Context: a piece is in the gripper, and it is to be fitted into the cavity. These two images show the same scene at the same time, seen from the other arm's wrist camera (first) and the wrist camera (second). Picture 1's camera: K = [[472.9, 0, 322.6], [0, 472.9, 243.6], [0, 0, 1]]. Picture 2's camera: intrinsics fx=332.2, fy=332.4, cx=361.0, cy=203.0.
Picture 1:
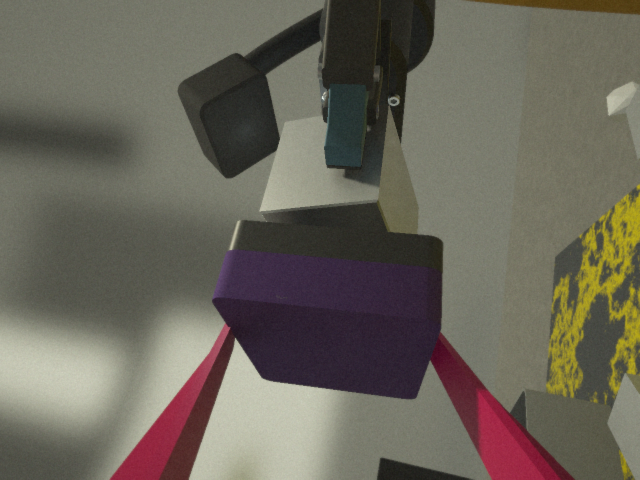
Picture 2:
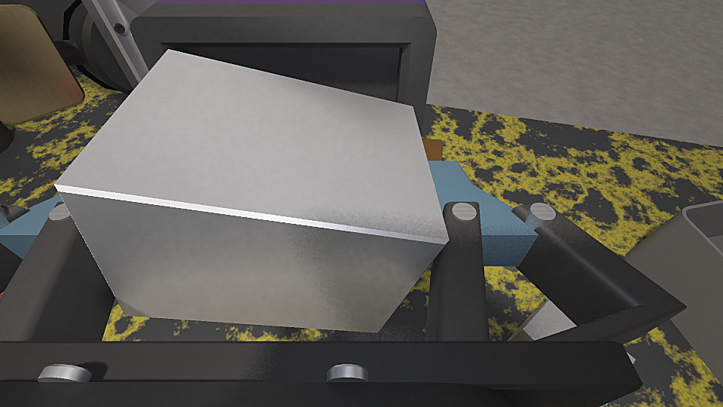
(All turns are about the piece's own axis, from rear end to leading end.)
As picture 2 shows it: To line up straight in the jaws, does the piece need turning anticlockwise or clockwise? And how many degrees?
anticlockwise, 15.5°
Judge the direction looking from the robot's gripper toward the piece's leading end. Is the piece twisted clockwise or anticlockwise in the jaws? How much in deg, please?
clockwise, 15.5°
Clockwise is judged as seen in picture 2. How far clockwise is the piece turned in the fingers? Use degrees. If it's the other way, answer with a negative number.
+15.5
